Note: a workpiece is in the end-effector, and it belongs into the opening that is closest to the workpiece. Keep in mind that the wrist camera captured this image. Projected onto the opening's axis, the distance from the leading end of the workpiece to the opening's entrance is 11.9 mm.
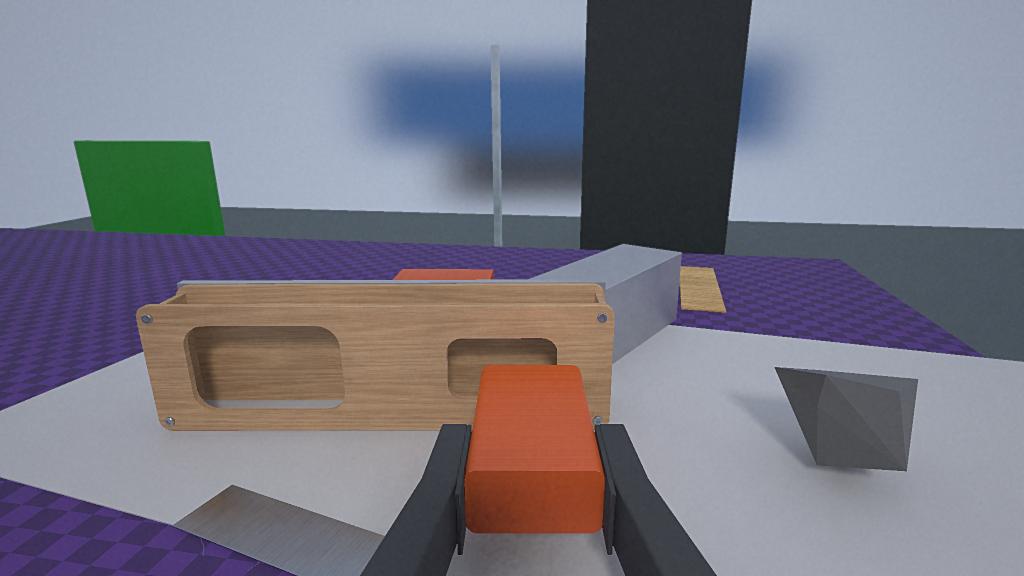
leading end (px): (530,389)
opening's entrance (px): (502,369)
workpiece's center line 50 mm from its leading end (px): (533,457)
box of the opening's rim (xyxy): [446, 338, 557, 399]
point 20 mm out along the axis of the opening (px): (500,390)
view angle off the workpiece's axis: 27 deg
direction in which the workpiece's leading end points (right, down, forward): [0.00, -0.30, 0.95]
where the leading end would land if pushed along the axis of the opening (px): (530,377)
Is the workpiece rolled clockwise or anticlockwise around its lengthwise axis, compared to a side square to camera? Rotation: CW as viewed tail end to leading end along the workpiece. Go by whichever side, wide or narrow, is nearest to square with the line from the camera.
clockwise
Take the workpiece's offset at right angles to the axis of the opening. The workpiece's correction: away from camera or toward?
Toward the camera.
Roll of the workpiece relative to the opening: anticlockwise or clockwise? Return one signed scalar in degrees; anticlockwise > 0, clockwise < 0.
0
